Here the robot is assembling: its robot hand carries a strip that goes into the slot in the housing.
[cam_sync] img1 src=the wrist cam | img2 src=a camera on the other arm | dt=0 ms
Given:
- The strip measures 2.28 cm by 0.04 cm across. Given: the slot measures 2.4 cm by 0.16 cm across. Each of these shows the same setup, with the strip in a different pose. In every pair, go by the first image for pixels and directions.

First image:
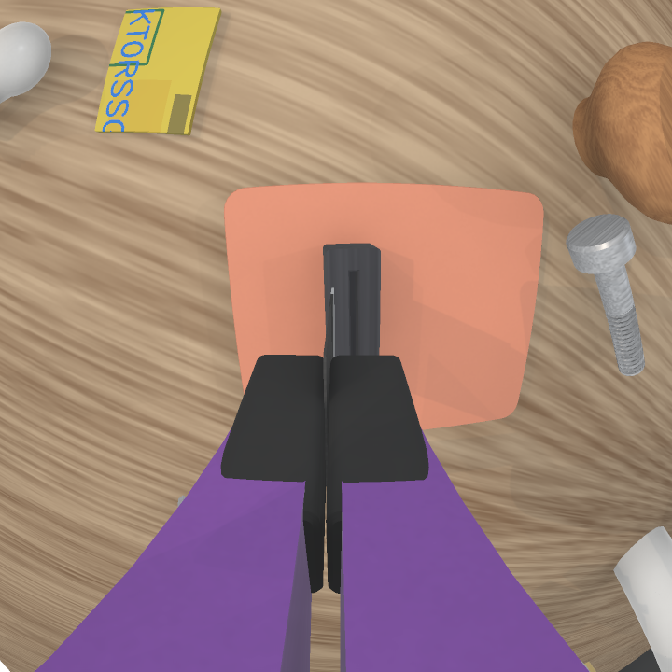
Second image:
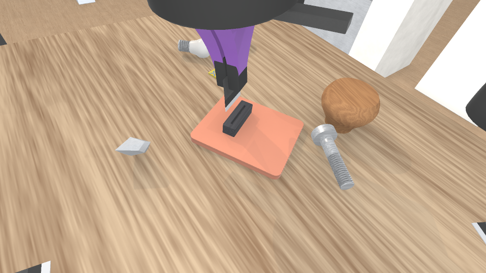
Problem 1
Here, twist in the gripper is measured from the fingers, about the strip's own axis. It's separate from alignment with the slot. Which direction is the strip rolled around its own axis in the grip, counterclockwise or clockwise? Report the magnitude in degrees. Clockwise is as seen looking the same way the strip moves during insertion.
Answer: 0°
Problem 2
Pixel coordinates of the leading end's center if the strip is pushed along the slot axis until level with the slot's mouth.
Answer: [328, 332]
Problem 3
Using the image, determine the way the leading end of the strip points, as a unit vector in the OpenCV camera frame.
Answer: [0.02, -0.36, 0.93]

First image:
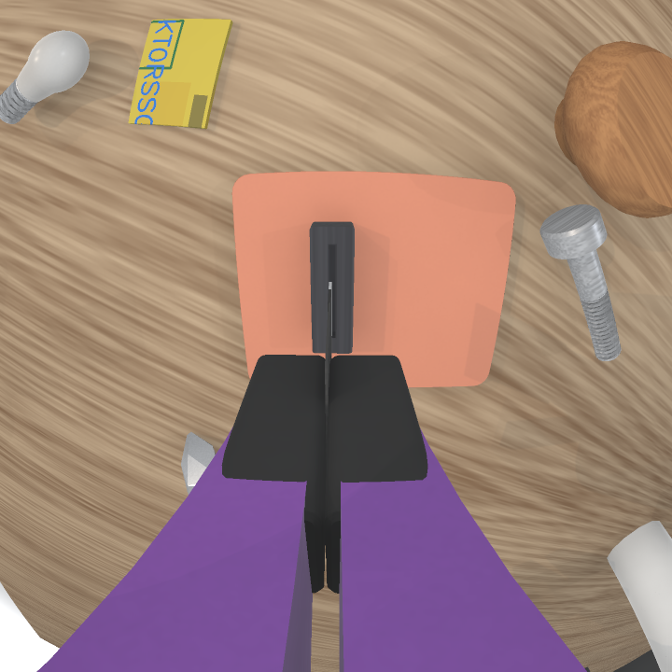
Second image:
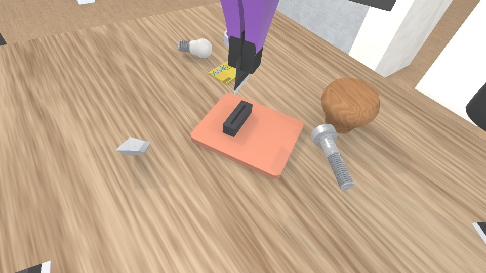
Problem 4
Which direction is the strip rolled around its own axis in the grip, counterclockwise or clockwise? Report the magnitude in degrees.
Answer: 0°
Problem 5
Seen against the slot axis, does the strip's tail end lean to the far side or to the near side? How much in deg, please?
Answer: 0°
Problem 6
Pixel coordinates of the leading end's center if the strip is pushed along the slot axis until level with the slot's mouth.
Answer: [332, 293]
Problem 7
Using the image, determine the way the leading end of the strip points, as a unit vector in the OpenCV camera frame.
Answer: [0.00, -0.43, 0.90]
